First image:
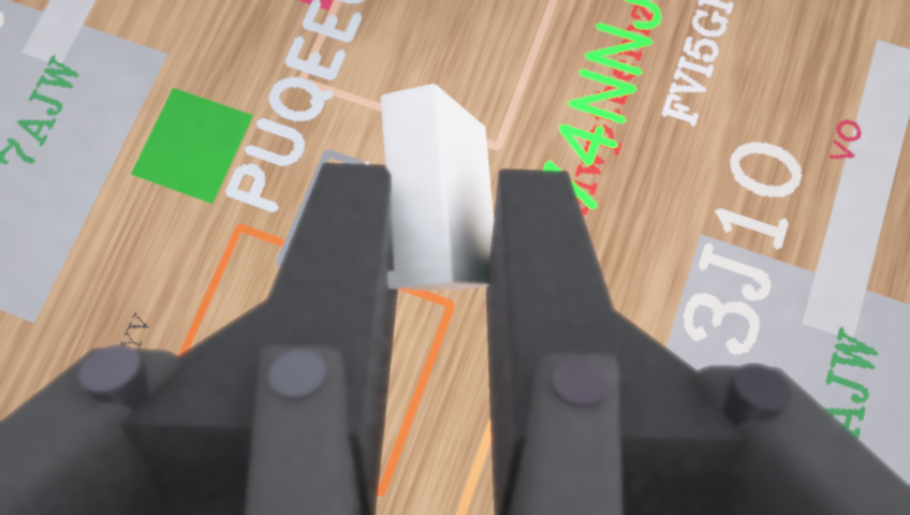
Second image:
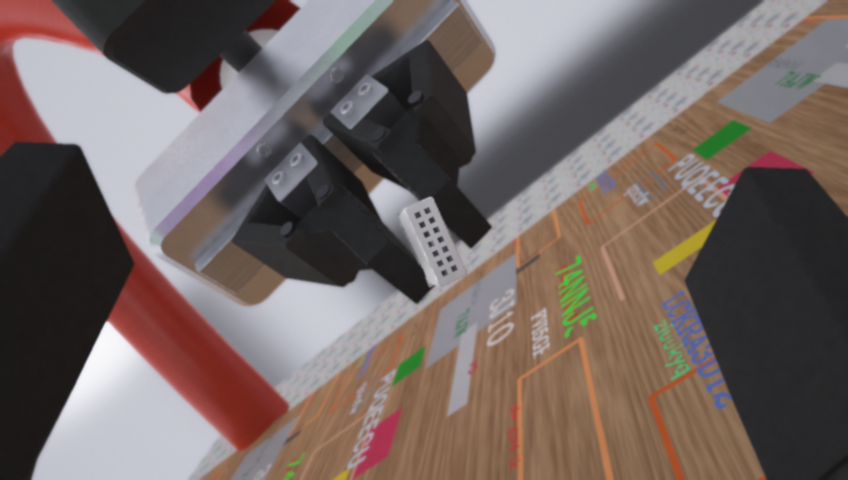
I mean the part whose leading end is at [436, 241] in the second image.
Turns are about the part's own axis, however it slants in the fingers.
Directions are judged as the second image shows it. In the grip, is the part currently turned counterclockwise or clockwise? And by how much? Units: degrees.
clockwise, 21°

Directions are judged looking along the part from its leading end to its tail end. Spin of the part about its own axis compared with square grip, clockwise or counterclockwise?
clockwise
